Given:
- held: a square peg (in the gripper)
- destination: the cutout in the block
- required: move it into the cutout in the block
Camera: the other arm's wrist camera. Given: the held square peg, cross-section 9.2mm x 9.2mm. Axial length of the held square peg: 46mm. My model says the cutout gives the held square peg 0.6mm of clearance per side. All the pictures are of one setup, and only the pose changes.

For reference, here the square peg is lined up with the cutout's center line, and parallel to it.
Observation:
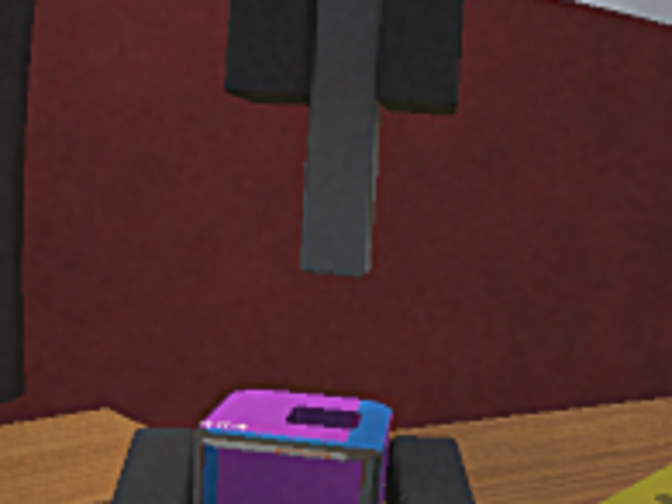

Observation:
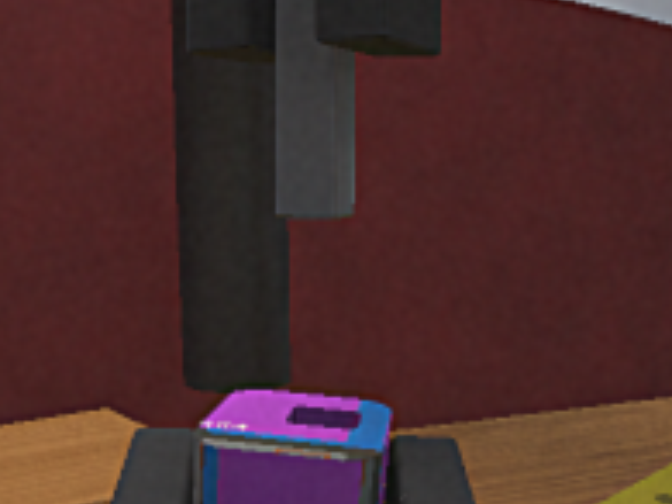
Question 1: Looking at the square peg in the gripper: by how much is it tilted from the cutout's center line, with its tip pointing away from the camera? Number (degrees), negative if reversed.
0.1

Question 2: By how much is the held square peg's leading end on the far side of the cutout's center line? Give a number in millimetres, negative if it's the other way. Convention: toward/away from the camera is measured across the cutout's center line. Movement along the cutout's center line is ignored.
3.0

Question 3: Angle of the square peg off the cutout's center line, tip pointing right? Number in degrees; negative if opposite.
3.5

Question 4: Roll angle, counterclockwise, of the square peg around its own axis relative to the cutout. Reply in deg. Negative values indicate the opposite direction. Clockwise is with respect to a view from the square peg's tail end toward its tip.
-12.7

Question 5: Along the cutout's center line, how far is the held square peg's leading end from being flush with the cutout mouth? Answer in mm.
28.5 mm

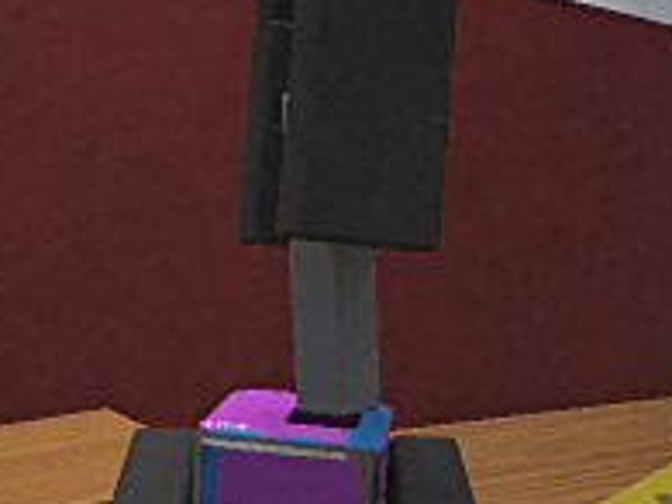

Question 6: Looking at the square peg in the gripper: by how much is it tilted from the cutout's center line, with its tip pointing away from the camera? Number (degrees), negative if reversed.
-5.6

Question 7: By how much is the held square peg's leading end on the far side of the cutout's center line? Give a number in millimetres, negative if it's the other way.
-0.7

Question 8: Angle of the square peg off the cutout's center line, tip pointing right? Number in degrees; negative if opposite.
6.6

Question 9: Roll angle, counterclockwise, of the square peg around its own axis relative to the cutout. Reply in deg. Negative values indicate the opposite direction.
-32.8

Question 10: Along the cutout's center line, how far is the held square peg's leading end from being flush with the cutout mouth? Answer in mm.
1.3 mm

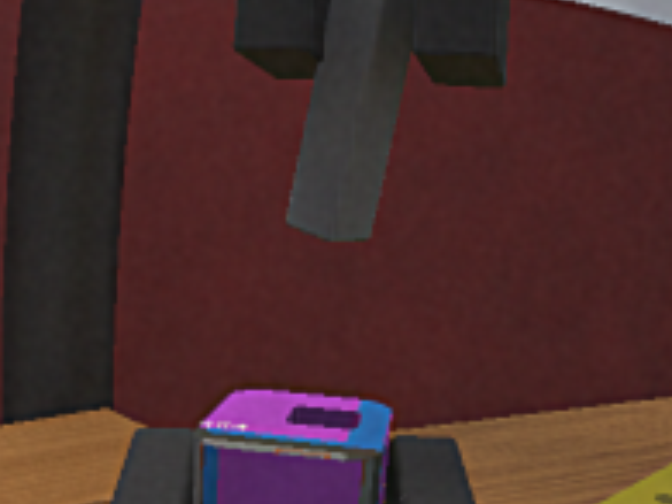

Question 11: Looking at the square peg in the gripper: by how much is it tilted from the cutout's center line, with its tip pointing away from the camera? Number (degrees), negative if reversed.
8.3

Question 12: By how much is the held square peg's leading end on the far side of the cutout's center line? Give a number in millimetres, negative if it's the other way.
0.3

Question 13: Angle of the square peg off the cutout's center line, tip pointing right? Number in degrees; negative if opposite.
-8.0

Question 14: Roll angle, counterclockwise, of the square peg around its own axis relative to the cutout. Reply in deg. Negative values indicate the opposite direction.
-33.9

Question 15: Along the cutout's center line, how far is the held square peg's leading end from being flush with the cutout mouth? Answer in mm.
26.6 mm

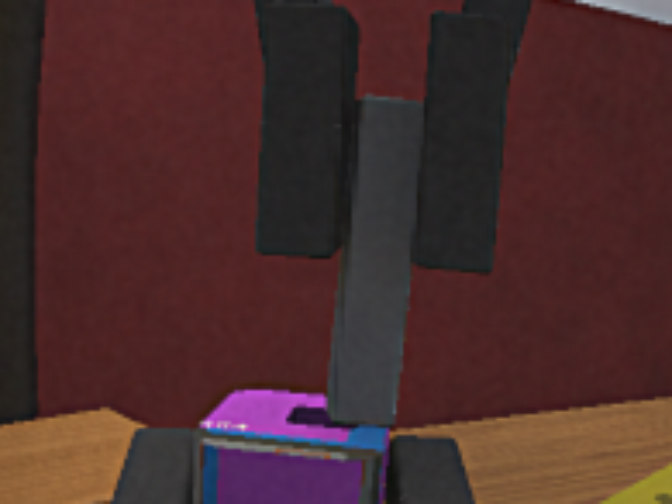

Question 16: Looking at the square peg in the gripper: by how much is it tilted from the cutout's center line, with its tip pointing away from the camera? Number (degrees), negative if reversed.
-1.0

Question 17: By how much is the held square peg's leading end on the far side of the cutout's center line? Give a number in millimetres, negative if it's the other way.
-0.4

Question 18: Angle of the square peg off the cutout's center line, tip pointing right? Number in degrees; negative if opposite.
-1.4

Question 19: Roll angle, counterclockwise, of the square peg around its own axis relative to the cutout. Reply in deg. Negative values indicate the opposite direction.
12.8

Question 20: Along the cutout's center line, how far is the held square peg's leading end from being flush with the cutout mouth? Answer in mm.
0.3 mm

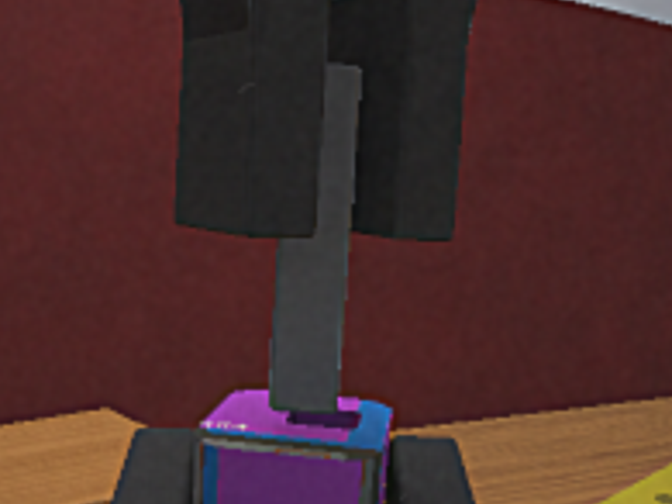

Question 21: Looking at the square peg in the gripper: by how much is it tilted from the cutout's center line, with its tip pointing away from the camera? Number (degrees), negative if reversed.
-0.2

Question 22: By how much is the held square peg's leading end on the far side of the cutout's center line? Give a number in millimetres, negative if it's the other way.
-7.6

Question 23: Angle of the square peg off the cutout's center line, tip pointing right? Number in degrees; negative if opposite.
0.0

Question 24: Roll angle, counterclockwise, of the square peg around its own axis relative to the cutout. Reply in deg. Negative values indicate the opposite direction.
10.6

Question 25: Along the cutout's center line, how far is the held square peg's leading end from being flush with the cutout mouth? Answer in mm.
3.5 mm

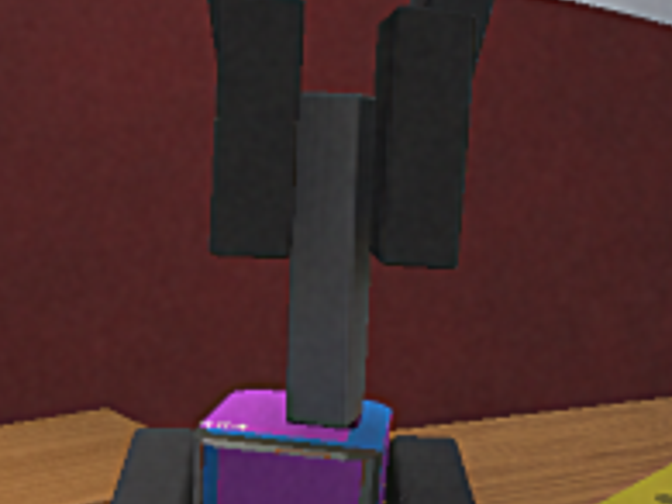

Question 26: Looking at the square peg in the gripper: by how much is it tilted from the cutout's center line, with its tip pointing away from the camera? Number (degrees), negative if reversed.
1.7

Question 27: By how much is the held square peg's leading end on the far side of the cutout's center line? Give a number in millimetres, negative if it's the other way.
-1.9

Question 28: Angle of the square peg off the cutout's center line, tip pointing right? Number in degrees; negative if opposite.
1.8

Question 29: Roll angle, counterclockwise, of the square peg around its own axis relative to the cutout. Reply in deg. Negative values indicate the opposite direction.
-13.2

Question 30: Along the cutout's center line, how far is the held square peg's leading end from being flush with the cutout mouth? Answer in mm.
0.4 mm

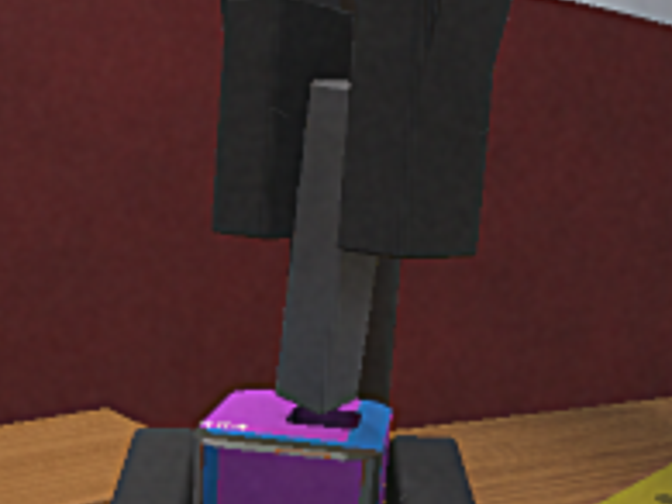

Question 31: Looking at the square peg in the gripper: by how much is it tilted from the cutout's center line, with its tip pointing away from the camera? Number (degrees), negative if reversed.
8.6

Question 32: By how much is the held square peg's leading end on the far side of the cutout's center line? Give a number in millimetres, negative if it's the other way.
1.9

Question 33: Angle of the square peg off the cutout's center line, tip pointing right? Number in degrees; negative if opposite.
-3.4

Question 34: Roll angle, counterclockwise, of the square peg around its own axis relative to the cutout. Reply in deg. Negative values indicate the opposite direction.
-29.3

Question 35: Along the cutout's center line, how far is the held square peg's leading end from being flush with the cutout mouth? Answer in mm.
2.2 mm
